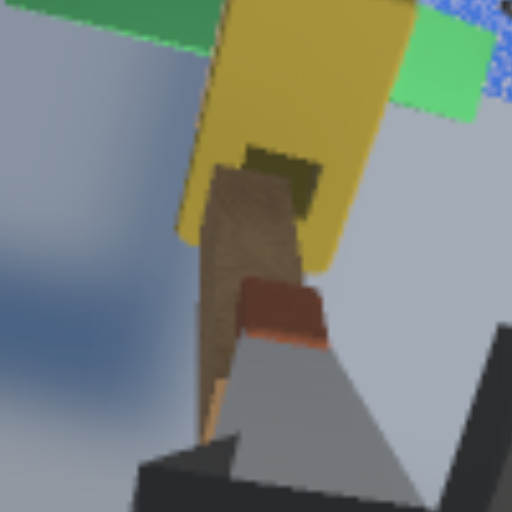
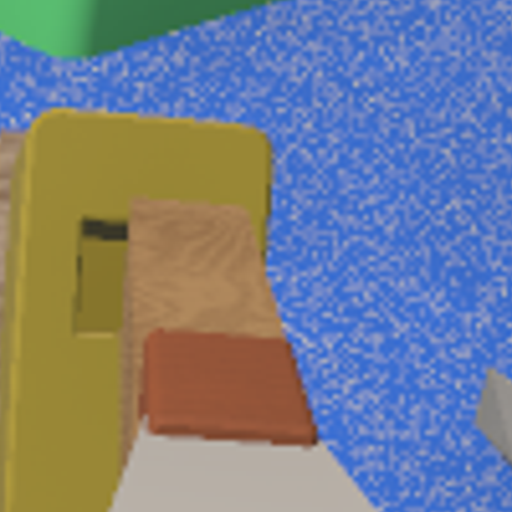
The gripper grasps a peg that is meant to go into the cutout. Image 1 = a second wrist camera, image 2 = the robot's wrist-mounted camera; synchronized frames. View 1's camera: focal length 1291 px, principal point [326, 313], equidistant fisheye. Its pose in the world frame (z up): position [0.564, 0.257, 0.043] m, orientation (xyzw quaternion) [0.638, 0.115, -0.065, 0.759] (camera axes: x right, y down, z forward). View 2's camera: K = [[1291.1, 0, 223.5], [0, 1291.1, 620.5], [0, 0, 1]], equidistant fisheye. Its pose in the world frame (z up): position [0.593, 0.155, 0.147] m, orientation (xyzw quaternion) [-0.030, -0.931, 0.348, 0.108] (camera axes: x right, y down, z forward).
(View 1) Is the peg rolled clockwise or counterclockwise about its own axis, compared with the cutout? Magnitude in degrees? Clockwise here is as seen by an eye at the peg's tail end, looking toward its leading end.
Counterclockwise, 1°
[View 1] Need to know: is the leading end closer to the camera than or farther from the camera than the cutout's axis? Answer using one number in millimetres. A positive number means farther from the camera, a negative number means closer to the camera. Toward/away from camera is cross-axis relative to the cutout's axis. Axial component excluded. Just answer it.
3
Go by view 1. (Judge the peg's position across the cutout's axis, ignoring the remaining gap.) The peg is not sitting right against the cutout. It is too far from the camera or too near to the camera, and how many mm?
Too far from the camera, by 3 mm.
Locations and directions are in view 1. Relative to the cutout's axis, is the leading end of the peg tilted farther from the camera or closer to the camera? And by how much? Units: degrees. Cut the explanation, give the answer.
Farther, 20°
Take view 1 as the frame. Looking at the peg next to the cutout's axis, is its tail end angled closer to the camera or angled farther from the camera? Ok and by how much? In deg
Closer, 20°
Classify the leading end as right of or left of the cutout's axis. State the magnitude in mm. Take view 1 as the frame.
Left, 5 mm
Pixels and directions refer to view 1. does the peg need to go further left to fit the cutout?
no
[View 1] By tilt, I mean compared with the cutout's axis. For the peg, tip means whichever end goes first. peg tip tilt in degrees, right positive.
-7
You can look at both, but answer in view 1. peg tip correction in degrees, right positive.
7
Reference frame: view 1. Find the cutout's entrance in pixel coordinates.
[275, 184]
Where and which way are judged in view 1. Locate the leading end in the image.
[243, 205]
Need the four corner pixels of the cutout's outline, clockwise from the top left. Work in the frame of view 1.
[246, 146], [321, 165], [303, 221], [231, 202]
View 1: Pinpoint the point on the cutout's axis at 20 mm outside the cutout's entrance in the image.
[259, 258]
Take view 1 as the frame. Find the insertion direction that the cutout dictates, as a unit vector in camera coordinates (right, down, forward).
[0.11, -0.70, 0.71]
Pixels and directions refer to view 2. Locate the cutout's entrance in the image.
[137, 279]
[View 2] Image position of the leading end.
[183, 255]
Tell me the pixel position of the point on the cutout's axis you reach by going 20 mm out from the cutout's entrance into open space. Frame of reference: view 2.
[163, 275]
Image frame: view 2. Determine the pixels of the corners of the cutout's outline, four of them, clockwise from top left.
[84, 219], [196, 228], [188, 338], [77, 332]
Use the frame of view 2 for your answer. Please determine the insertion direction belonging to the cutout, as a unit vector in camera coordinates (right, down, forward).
[-0.21, -0.24, 0.95]
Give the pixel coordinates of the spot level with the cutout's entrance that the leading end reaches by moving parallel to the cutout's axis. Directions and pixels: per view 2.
[177, 257]
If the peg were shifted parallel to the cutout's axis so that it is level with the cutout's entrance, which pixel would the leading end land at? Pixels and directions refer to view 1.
[247, 190]
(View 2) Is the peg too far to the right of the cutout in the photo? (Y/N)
Y
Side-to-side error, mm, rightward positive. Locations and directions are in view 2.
5 mm
